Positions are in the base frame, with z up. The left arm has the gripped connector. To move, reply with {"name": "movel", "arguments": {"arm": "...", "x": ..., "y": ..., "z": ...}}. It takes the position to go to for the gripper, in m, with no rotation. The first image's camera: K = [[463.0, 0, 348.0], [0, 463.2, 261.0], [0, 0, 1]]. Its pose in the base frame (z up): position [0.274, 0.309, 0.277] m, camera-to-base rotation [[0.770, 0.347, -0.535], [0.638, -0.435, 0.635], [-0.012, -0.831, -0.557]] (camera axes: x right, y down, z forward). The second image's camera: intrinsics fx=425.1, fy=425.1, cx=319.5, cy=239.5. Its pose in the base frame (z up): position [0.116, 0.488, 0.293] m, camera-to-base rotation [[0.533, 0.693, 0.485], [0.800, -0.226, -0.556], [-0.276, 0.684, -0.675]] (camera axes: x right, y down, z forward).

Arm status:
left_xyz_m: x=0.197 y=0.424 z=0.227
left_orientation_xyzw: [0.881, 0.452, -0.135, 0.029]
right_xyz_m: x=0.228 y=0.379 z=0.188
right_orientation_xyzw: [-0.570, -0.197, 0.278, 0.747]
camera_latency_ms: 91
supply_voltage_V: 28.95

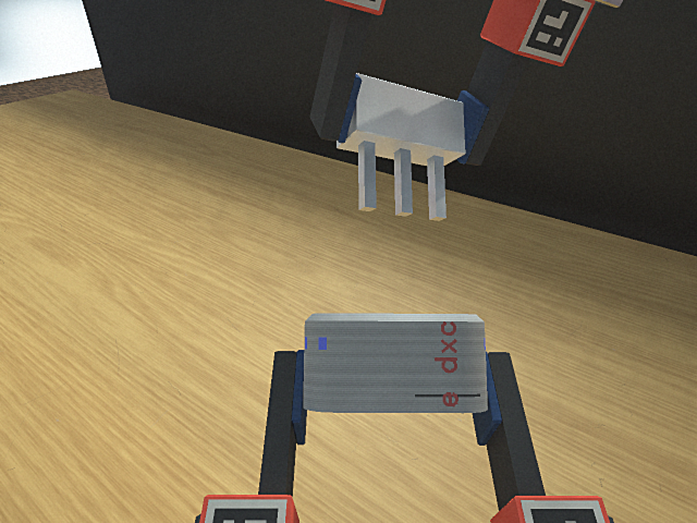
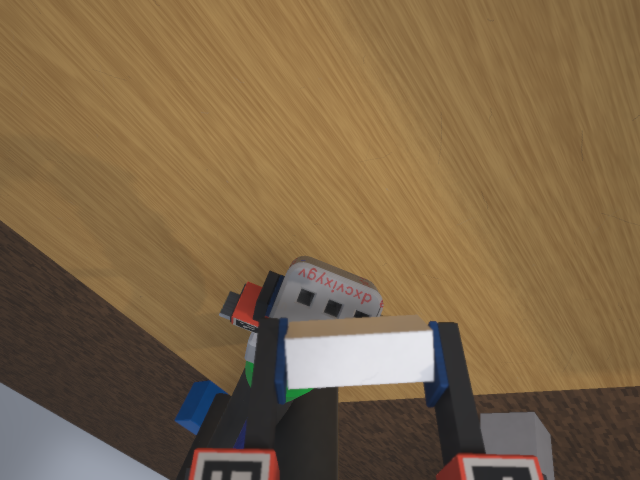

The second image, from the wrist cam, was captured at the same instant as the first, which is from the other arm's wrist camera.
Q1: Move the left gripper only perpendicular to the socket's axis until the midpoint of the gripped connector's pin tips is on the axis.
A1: {"name": "movel", "arguments": {"arm": "left", "x": 0.197, "y": 0.419, "z": 0.230}}

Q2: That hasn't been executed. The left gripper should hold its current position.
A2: {"name": "movel", "arguments": {"arm": "left", "x": 0.197, "y": 0.424, "z": 0.227}}
